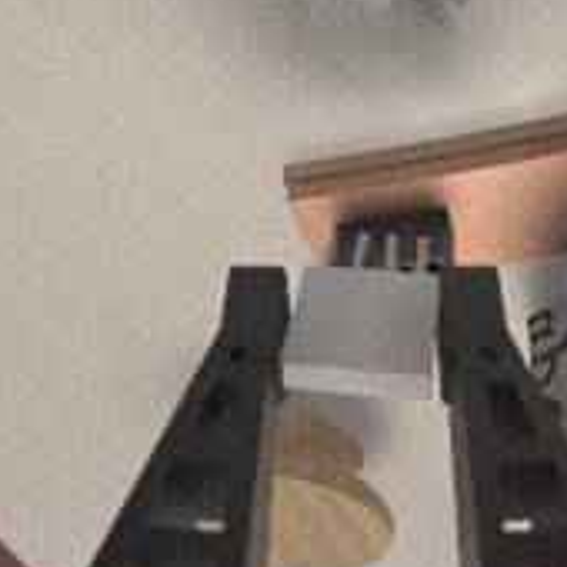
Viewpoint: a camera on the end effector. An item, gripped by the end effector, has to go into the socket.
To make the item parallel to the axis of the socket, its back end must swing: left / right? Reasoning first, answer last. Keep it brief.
Leading end at x=378, y=238
30 mm back along its center line: x=358, y=369
If it were straight, that would be at x=365, y=382
The difference has a component of 8.2 px left
At about 6.95 px/mm, that's 8.2 / 6.95 = 1.2 mm
Its back end leans asin(1.2 / 30) = 2° that way, so its leading end points right
=> right

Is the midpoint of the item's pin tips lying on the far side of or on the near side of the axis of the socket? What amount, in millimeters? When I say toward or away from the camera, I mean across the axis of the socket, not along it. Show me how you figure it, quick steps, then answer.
Leading end at x=378, y=238, socket at x=391, y=274
Gap along the axis ≈ 1.5 mm
Pushed straight in, it lands at x=379, y=231
Its miss has a component of 42.0 px to the near side
Scale that way ≈ 3.74 px/mm
Offset = 42.0 / 3.74 = 11.2 mm
=> 11.2 mm to the near side

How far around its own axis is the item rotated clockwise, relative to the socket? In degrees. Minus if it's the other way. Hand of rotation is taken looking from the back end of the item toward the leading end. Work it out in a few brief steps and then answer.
Across its leading end, its midline runs from x=329, y=233 to x=428, y=241
Matched to the socket, that would run from x=331, y=244 to x=427, y=230
So it's rolled about 16° clockwise
=> 16

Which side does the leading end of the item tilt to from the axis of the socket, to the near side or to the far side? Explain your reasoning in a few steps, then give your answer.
If it were straight, the item would be seen about 47° from end-on
It's seen about 41° from end-on
Its back end leans 47 - 41 = 6° to the near side, so its leading end points to the far side
=> far side
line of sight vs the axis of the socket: 49°
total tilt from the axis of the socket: 6°
